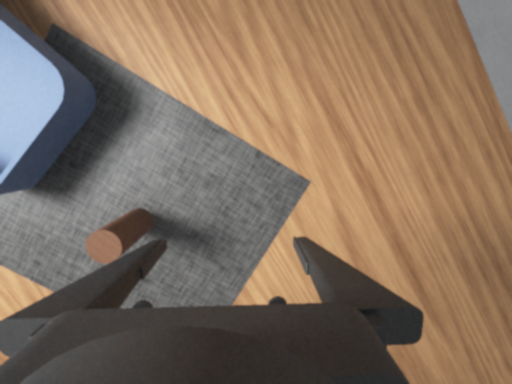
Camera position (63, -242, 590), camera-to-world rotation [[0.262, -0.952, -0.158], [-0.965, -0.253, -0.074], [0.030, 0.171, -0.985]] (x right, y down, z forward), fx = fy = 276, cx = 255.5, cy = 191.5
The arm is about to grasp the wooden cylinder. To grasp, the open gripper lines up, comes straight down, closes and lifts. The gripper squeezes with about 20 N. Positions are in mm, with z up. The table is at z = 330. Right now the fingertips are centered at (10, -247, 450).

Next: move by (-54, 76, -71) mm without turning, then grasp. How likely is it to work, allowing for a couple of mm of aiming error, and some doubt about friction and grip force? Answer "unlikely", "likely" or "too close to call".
unlikely

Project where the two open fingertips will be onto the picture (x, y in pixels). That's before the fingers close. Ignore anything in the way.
(84, 252) and (169, 250)

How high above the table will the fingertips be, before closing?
49 mm
